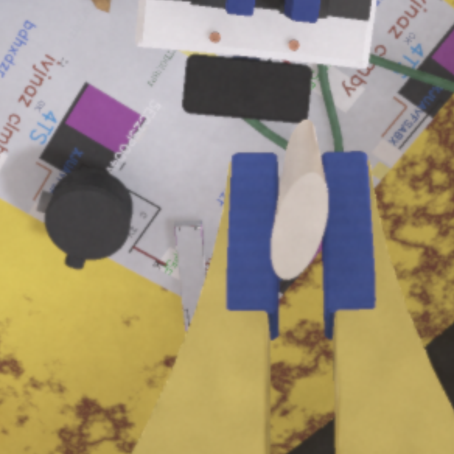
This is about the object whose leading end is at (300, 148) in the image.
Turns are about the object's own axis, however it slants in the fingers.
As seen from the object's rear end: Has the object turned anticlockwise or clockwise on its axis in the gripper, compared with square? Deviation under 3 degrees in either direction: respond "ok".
clockwise

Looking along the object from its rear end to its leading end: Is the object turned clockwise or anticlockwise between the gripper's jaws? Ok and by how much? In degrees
17.0 degrees clockwise

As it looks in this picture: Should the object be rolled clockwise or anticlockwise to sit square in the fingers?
anticlockwise
